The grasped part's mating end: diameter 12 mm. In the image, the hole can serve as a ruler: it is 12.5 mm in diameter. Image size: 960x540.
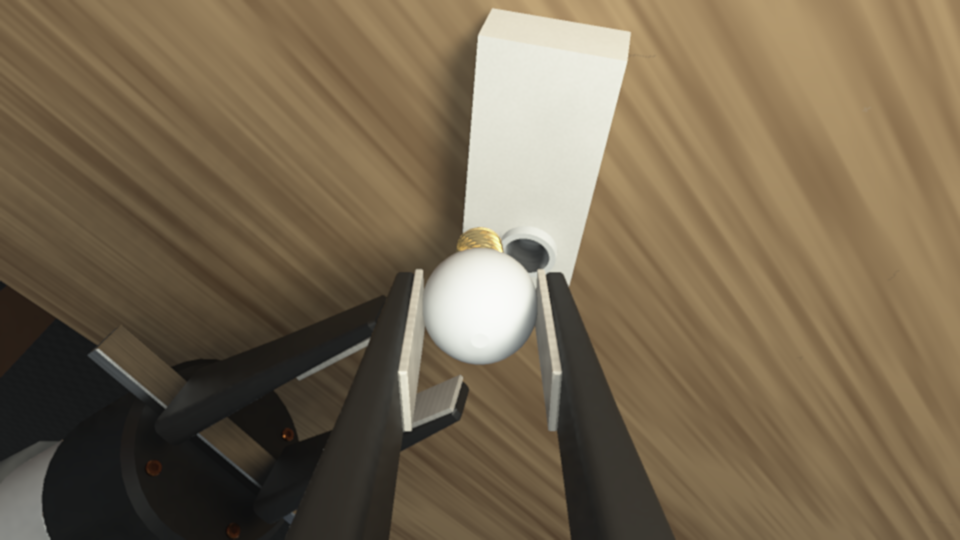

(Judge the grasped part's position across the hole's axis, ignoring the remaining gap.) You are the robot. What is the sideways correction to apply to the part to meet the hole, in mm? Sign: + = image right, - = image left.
+12.4 mm

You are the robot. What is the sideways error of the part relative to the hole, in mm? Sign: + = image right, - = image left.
-12.4 mm

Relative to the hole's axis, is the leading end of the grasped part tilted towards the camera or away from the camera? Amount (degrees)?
away, 16 degrees

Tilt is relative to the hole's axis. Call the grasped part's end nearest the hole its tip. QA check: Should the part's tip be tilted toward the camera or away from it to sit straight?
The tip should be tilted 16° toward the camera.

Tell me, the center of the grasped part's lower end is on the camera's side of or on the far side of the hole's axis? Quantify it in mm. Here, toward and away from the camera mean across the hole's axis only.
camera's side, 6.3 mm

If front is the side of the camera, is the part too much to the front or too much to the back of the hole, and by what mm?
Too much to the front, 6.3 mm.

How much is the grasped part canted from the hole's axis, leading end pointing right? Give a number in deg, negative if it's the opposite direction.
-10

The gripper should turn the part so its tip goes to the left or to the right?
So the tip goes to the right.

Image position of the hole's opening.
(526, 256)

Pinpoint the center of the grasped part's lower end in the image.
(480, 246)

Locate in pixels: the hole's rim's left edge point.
(504, 249)

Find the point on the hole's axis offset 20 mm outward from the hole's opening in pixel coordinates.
(513, 309)

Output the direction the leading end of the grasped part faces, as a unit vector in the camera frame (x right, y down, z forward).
[0.00, -0.51, 0.86]

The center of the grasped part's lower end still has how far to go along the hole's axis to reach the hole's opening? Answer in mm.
8.2 mm

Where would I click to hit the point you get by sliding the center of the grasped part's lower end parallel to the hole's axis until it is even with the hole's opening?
(486, 226)

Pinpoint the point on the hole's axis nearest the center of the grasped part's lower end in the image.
(521, 276)

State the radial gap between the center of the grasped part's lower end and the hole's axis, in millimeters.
13.9 mm
